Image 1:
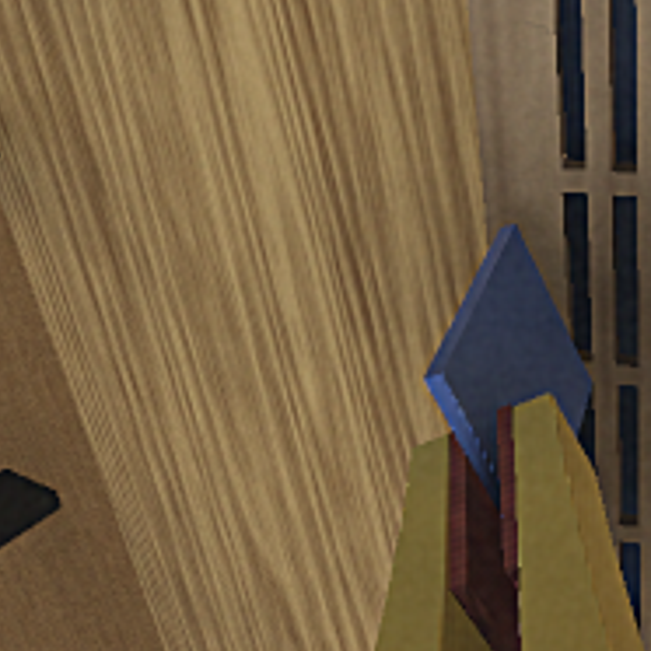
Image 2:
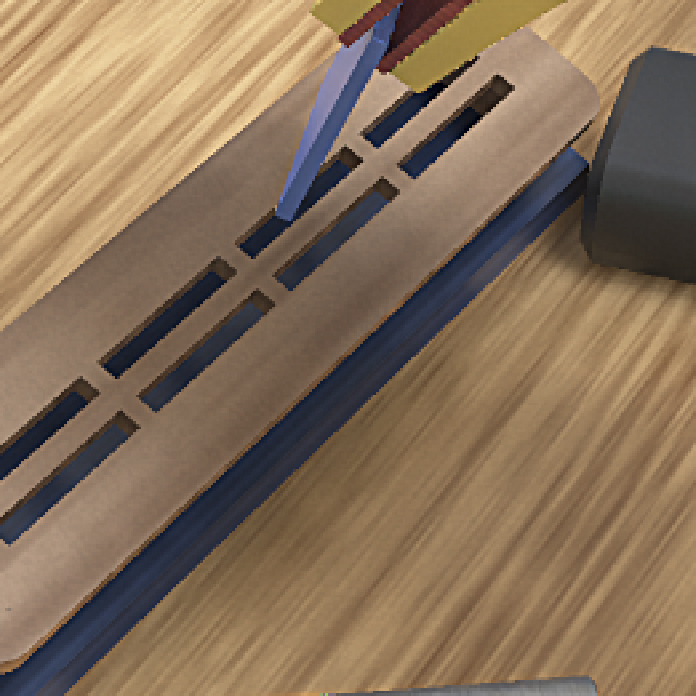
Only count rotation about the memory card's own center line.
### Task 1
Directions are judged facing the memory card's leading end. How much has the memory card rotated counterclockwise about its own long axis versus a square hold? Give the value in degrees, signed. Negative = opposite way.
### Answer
+1

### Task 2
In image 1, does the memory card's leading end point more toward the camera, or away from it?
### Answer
Away

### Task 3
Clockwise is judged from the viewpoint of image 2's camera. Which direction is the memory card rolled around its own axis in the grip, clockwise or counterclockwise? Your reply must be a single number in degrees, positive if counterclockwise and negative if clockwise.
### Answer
-1

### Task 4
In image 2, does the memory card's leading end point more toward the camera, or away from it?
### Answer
Away

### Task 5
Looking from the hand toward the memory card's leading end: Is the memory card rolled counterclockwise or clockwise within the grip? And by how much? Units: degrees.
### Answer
Clockwise, 1°
